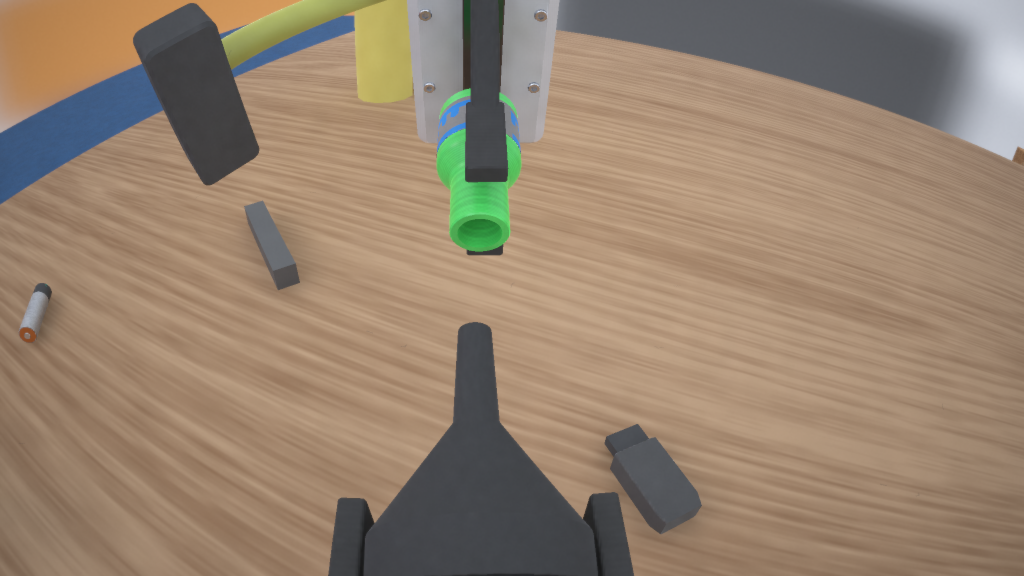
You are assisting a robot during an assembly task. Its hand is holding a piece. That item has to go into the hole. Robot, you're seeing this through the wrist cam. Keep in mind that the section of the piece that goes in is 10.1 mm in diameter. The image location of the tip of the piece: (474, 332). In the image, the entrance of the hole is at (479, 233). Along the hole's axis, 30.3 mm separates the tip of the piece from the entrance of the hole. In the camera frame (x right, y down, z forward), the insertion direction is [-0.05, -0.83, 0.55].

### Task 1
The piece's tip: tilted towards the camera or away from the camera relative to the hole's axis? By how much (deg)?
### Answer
away, 7°
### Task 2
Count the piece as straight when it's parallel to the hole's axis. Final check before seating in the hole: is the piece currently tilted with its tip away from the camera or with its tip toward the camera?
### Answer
It is tilted with its tip 7° away from the camera.
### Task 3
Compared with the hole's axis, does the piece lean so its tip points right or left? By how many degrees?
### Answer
0°
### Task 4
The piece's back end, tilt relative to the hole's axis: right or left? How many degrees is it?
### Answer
0°
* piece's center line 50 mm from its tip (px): (479, 540)
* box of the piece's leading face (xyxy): [458, 322, 491, 341]
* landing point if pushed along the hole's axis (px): (473, 233)
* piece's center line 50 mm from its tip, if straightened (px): (480, 545)
